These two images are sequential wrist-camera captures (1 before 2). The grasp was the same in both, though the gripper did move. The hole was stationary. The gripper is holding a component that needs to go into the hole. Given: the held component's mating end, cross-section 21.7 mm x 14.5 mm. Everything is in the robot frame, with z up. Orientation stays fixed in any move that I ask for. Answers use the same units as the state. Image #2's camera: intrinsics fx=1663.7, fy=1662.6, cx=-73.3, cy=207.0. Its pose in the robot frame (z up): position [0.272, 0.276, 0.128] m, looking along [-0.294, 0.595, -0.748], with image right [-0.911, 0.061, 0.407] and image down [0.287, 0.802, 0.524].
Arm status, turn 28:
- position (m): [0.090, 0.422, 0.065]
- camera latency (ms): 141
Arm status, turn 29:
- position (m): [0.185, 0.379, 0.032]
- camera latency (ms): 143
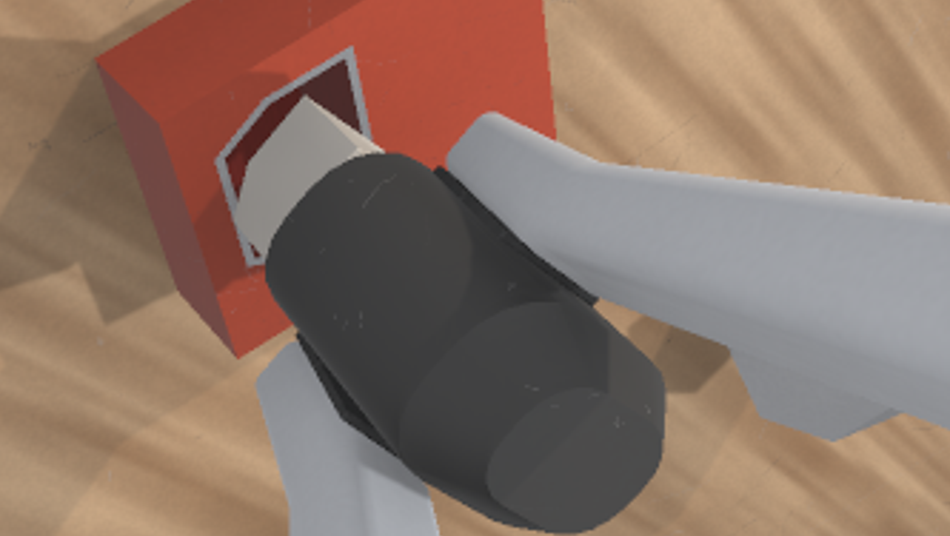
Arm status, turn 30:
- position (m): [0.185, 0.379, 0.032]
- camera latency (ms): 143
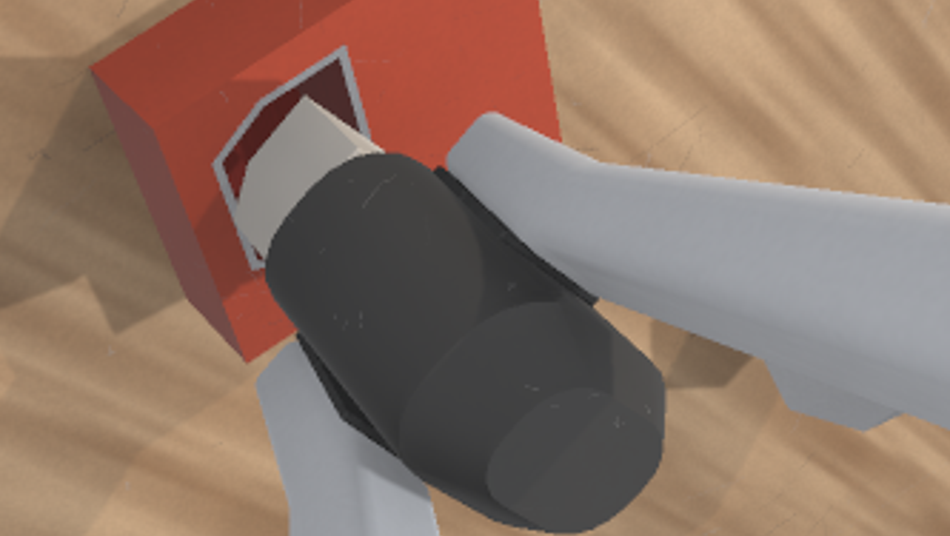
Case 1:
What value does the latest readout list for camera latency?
143 ms

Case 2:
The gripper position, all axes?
[0.185, 0.379, 0.032]
